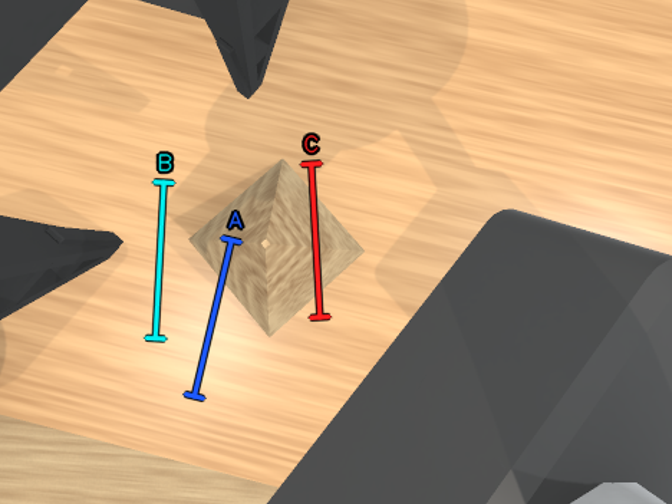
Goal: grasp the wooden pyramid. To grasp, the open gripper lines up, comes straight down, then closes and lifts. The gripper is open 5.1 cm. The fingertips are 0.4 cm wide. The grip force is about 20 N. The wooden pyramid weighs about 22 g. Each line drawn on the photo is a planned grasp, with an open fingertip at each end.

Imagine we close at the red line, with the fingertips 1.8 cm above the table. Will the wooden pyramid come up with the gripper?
No.
